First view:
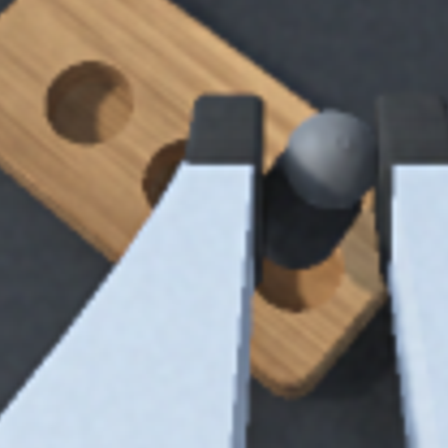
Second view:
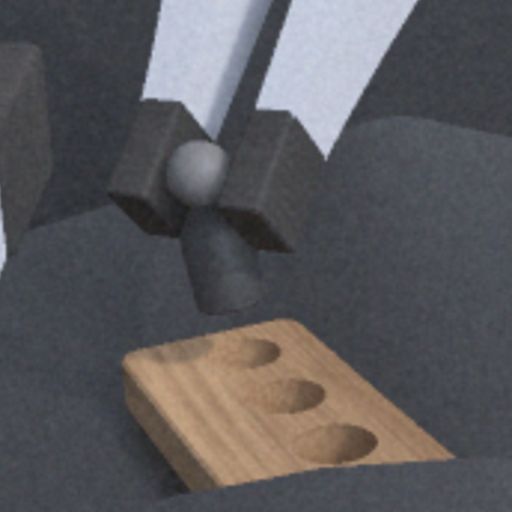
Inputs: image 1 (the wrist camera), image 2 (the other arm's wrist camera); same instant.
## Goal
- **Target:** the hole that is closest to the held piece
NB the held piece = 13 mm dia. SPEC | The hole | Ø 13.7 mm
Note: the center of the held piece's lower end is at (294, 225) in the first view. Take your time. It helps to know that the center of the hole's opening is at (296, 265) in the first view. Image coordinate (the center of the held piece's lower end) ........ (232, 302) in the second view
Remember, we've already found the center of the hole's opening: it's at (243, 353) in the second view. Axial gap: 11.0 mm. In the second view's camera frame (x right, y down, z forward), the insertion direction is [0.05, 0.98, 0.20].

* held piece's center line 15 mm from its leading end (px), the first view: (317, 186)
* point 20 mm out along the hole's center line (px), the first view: (295, 219)
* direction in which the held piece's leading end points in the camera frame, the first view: [-0.19, 0.43, 0.88]
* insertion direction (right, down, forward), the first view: [0.00, 0.44, 0.90]
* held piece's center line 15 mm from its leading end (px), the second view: (212, 223)
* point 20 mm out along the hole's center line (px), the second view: (234, 251)
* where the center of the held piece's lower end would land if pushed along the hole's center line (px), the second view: (237, 358)
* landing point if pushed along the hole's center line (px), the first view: (294, 249)
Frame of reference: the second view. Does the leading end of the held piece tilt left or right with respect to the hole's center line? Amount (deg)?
right, 9 degrees
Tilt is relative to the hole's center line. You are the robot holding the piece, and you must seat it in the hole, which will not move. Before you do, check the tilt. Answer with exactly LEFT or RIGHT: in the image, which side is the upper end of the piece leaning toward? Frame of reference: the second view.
LEFT
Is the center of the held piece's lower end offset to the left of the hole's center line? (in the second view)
yes
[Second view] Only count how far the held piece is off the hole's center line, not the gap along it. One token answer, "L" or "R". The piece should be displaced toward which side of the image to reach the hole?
R
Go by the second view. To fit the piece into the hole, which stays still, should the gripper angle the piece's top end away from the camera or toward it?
Angle the top end 6 degrees toward the camera.
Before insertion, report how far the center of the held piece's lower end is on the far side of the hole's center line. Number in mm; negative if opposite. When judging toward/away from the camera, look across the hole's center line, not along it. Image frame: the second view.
-2
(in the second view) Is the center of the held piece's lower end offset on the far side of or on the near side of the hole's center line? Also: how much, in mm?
near side, 2 mm
